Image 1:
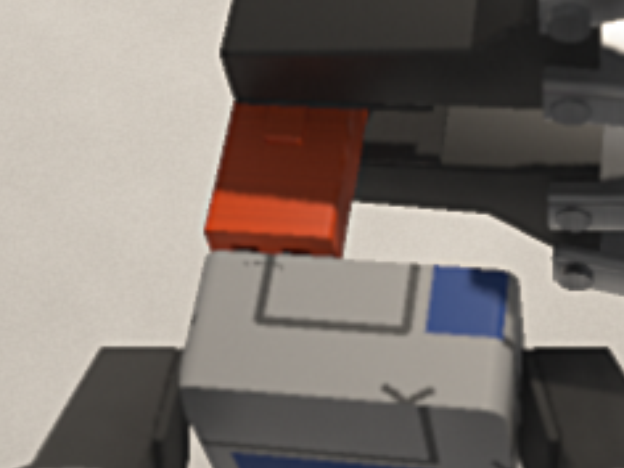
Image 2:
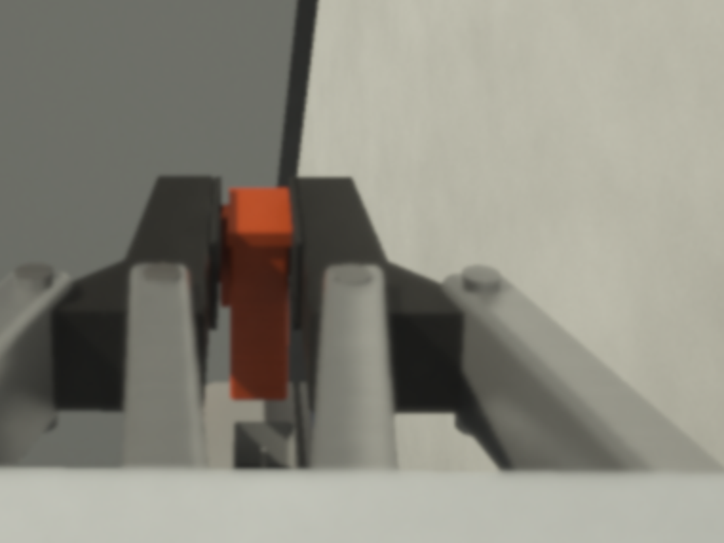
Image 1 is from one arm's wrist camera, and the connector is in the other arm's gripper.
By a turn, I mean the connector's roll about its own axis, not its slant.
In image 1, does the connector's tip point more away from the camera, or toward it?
toward
